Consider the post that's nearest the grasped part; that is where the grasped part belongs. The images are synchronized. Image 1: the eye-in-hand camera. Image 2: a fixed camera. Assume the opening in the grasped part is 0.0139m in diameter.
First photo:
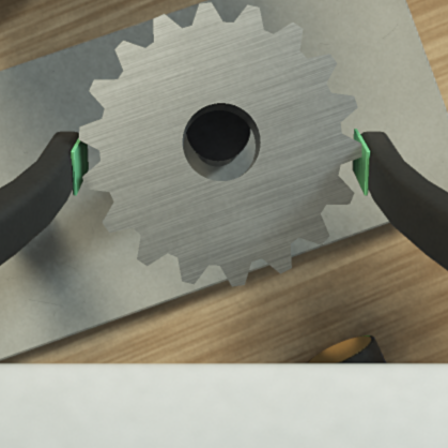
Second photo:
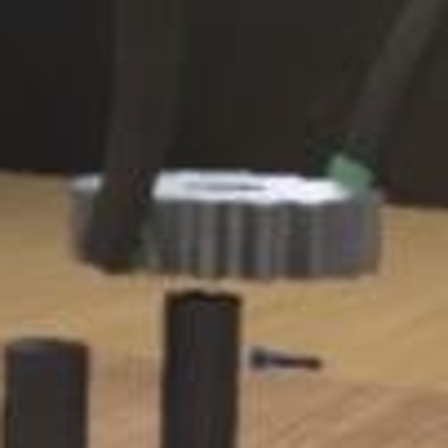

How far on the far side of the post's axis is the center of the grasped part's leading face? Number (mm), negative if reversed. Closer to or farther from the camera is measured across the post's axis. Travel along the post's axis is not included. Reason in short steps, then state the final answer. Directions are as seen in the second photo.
Leading end at (222, 263), post at (203, 295)
Gap along the axis ≈ 5.9 mm
Pushed straight on, it lands at (221, 298)
Its miss has a component of 2.3 px closer to the camera
Scale that way ≈ 0.96 px/mm
Offset = 2.3 / 0.96 = 2.4 mm
So: -2.4
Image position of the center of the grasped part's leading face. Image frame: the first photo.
(219, 146)
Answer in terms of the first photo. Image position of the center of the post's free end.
(218, 128)
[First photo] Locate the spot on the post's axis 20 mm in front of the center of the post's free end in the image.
(218, 121)
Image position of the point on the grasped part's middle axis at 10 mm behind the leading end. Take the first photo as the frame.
(221, 142)
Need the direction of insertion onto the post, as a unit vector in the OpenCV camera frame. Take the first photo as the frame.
[-0.01, 0.09, 1.00]
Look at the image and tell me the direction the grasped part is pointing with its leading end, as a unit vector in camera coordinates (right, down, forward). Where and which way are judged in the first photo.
[-0.03, 0.11, 0.99]
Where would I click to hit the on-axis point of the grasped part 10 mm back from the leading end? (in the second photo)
(224, 203)
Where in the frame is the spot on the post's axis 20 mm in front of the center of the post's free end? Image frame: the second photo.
(207, 176)
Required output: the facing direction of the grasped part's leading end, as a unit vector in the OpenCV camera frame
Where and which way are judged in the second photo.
[-0.02, 1.00, 0.09]
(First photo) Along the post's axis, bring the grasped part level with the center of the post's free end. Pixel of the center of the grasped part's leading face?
(219, 147)
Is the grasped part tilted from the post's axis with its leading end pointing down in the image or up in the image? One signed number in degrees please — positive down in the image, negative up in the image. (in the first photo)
1
